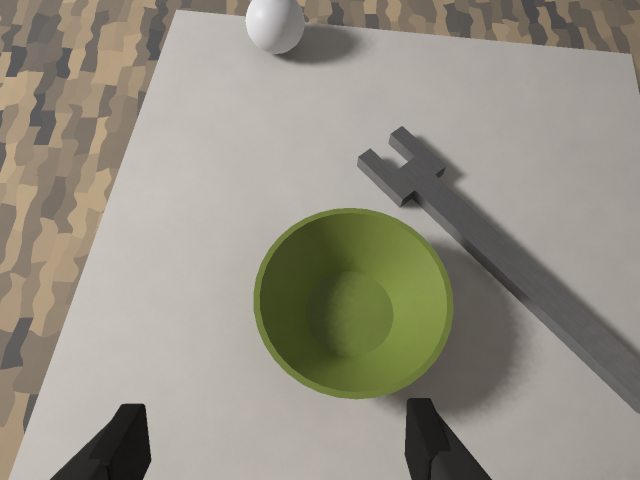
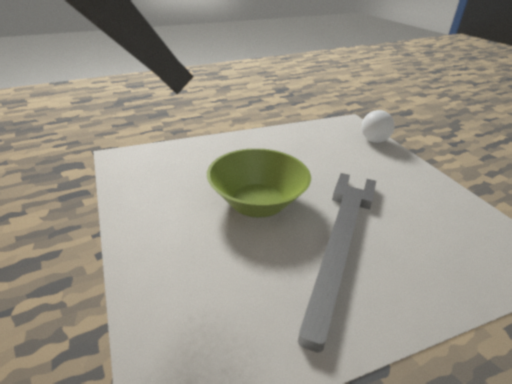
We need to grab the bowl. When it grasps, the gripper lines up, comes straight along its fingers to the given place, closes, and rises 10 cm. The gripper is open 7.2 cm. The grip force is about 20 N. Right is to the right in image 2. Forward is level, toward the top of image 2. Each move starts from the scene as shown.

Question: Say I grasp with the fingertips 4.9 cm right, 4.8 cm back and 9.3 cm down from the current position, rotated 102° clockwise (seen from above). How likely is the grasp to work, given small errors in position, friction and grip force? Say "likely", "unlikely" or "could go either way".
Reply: unlikely

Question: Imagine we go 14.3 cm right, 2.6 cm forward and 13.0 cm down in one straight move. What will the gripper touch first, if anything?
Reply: The bowl

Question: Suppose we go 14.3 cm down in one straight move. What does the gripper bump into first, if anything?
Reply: The table
